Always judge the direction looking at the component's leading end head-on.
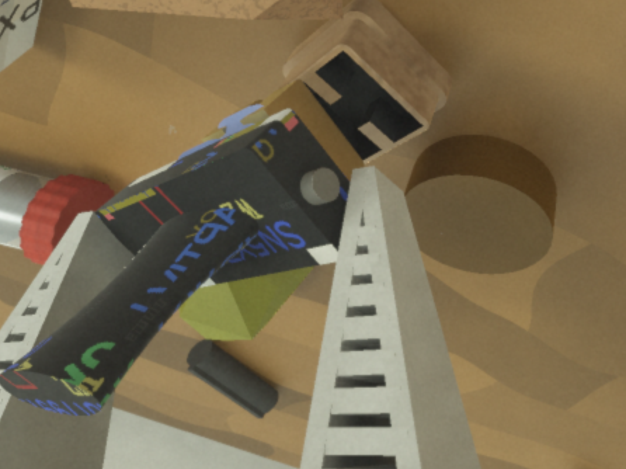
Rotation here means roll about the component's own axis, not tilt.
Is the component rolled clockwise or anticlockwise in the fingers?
Clockwise
